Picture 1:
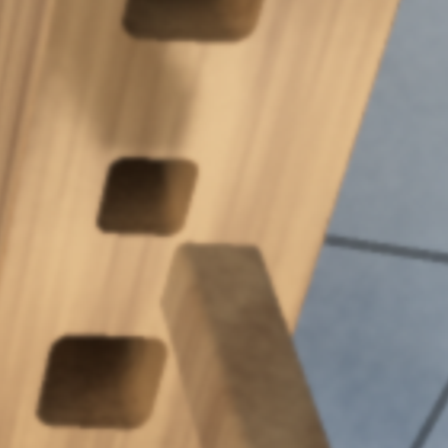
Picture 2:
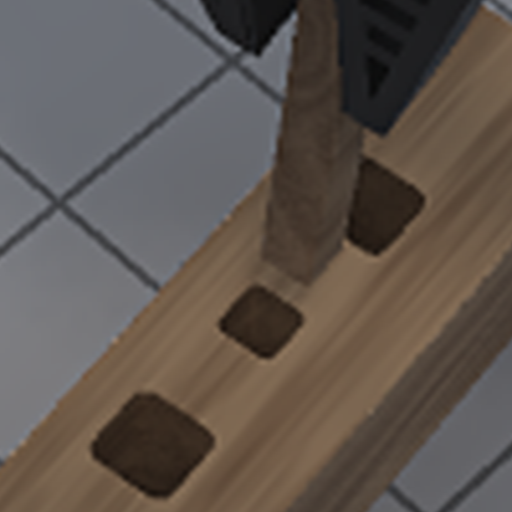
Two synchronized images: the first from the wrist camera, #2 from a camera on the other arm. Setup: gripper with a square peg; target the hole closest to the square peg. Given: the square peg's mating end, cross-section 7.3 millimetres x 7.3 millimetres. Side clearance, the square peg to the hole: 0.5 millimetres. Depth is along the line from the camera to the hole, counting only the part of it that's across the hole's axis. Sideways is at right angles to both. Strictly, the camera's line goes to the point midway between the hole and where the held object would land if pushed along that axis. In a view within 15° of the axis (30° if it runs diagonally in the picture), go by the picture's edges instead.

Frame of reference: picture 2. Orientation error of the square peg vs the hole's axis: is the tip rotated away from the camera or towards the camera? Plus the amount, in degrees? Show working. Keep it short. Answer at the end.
If it were straight, the square peg would be seen about 35° from end-on
It's seen about 33° from end-on
Its rear end leans 35 - 33 = 2° towards the camera, so its tip points away from the camera
Final answer: 2° away
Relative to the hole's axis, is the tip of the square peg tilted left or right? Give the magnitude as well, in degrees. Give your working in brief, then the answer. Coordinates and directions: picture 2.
Tip at (300, 251)
30 mm back along its center line: (329, 91)
If it were straight, that would be at (335, 84)
The difference has a component of 4.4 px left
At about 9.62 px/mm, that's 4.4 / 9.62 = 0.5 mm
Its rear end leans asin(0.5 / 30) = 1° that way, so its tip points right
Final answer: 1° right
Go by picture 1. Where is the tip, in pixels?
(209, 275)
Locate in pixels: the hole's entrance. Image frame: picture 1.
(146, 197)
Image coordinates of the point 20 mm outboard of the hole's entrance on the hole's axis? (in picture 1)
(187, 324)
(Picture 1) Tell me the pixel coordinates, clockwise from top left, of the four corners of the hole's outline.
(110, 155), (202, 159), (181, 237), (92, 233)
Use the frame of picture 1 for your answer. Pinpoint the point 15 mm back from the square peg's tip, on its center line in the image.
(244, 387)
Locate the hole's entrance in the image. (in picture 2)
(261, 321)
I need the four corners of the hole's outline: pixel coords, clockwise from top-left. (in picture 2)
(254, 280), (310, 317), (269, 364), (212, 326)
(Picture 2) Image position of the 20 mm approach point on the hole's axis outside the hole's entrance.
(280, 223)
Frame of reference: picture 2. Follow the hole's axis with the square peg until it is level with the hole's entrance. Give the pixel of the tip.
(285, 324)
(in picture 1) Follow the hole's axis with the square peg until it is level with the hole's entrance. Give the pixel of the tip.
(176, 183)
